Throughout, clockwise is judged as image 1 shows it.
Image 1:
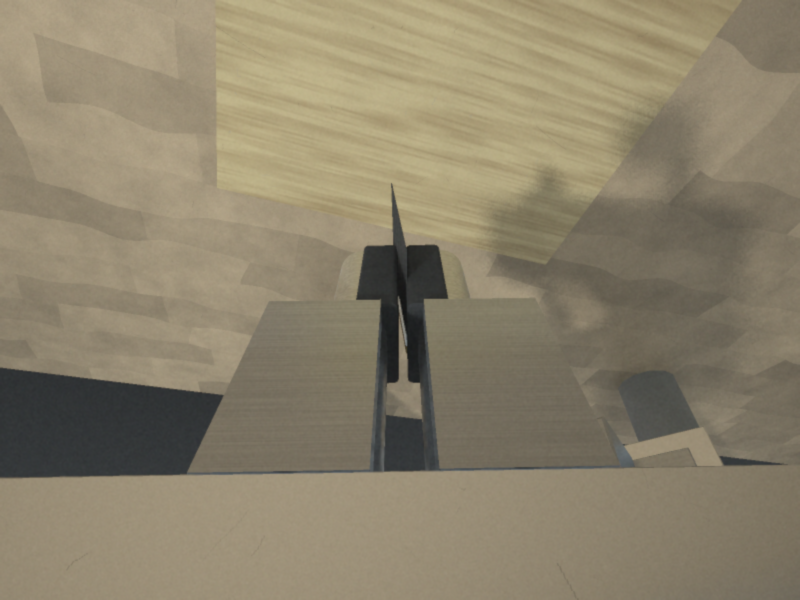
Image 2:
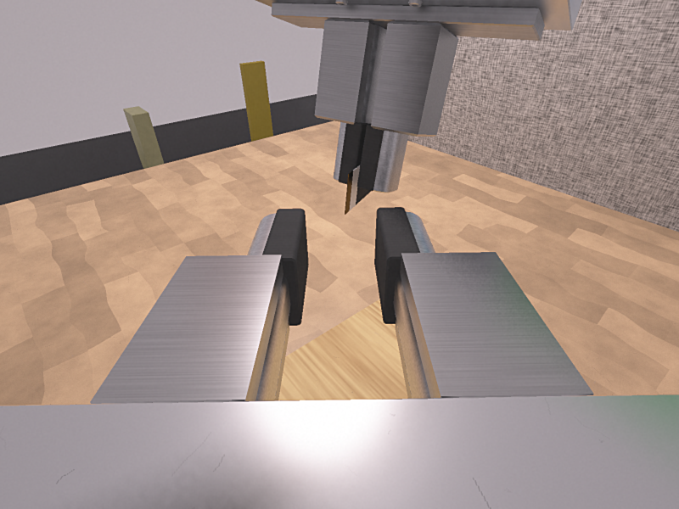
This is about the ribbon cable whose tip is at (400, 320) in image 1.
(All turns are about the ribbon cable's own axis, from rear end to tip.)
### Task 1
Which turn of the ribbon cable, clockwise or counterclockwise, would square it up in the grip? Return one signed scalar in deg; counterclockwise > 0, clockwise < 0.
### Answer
-8
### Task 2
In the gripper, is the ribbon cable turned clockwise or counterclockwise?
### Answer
counterclockwise
